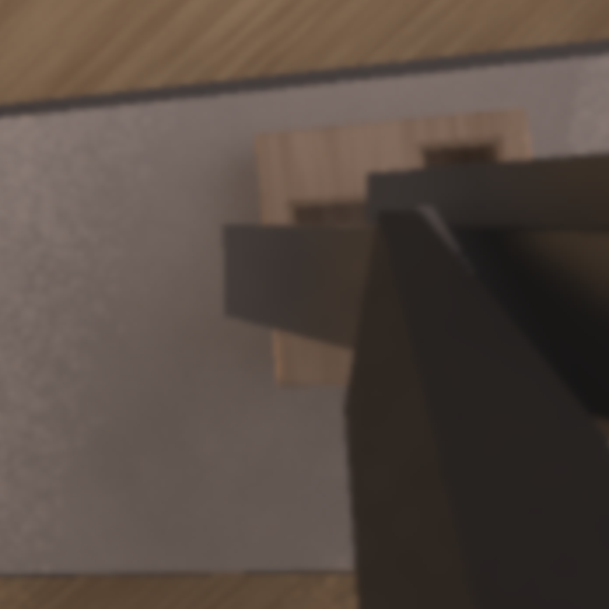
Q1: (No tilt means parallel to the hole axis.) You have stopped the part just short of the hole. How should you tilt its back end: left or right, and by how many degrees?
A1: Left, 18.2°

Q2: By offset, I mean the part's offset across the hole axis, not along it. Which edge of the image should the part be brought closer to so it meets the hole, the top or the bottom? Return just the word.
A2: top

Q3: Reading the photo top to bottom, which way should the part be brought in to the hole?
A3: Toward the top

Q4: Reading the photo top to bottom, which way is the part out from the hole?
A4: Toward the bottom

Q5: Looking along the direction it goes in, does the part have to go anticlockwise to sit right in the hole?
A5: Yes

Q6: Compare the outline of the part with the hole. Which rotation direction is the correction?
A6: Counterclockwise

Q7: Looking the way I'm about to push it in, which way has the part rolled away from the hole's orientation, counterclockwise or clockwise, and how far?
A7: Clockwise, 4.9°.

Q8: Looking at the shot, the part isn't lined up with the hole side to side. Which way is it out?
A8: Left

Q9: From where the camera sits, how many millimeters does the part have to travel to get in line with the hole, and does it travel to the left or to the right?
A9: 8.0 mm, to the right

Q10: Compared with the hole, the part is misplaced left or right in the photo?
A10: Left
